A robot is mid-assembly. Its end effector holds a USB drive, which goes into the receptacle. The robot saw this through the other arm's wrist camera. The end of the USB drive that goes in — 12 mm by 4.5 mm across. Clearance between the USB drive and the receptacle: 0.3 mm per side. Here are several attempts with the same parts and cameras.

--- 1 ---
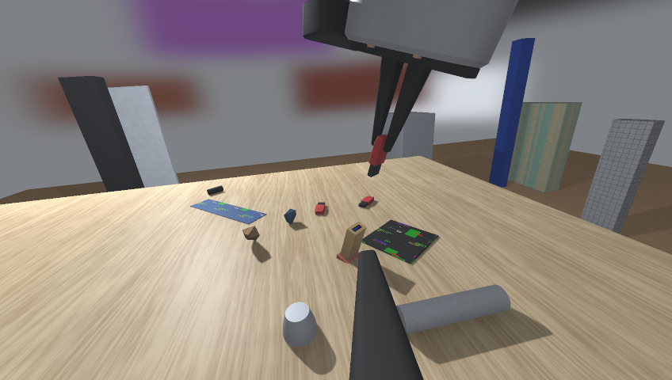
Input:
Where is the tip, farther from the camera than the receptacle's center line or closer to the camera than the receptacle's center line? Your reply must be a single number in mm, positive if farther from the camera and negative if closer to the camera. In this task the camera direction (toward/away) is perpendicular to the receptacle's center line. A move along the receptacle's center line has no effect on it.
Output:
0.0
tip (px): [372, 174]
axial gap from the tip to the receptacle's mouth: 65.1 mm

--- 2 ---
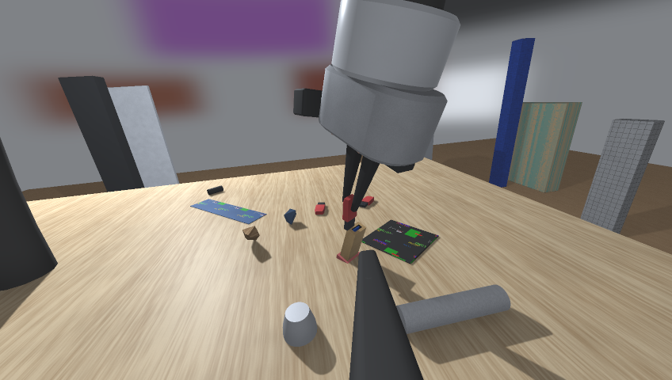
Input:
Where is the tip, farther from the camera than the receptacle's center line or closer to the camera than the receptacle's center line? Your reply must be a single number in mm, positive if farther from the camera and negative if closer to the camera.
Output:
-3.3
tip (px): [349, 227]
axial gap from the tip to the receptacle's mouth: 0.9 mm

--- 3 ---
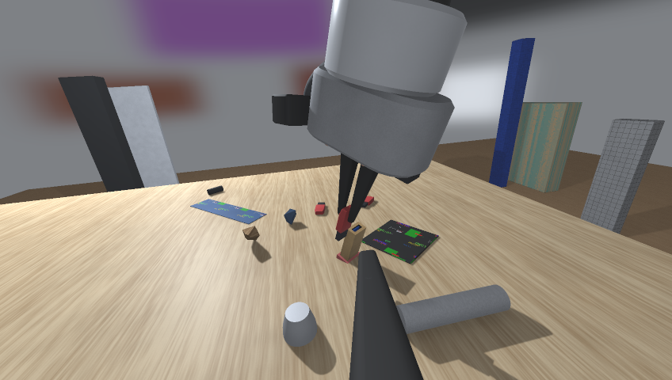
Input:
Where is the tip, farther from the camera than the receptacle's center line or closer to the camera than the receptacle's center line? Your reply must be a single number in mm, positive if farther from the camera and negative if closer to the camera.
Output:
-20.3
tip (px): [340, 237]
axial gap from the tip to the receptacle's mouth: 0.2 mm

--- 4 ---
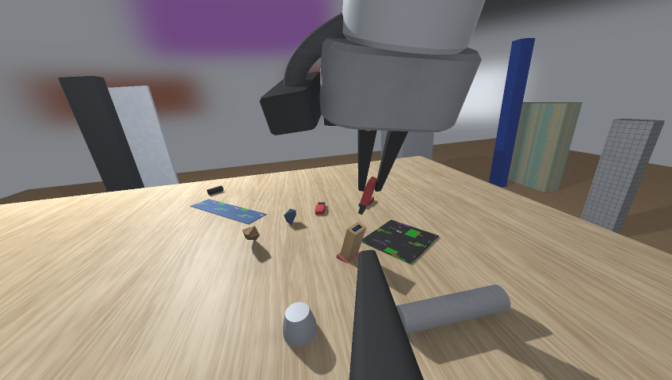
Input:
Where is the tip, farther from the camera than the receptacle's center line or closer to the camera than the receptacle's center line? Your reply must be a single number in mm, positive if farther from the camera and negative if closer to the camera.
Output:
-1.9
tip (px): [361, 211]
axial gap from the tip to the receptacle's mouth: 24.3 mm

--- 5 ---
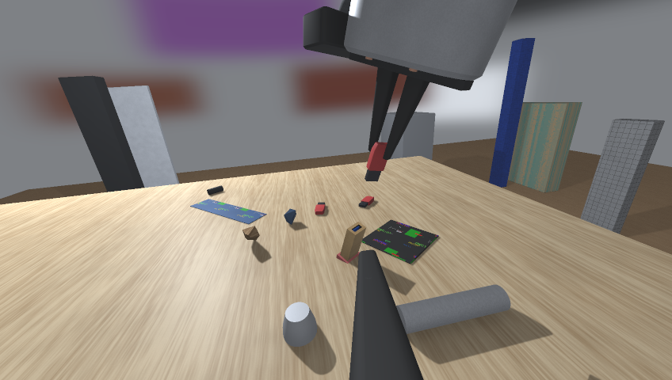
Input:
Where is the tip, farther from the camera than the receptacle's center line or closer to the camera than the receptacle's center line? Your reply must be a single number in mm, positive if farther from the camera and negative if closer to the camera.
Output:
2.2
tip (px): [371, 180]
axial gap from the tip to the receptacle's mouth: 58.0 mm

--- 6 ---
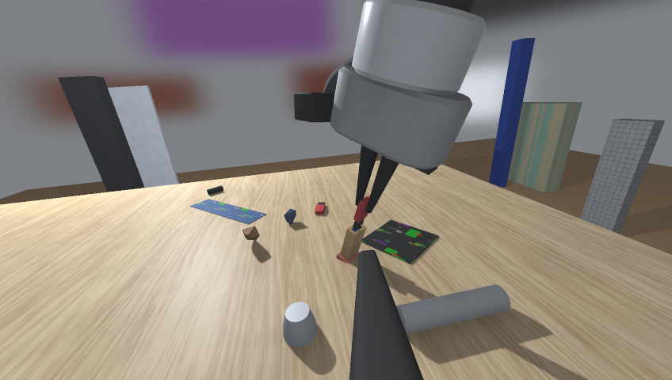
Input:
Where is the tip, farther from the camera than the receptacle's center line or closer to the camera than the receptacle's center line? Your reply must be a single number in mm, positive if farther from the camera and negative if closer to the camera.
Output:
1.9
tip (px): [357, 225]
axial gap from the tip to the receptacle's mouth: 1.8 mm
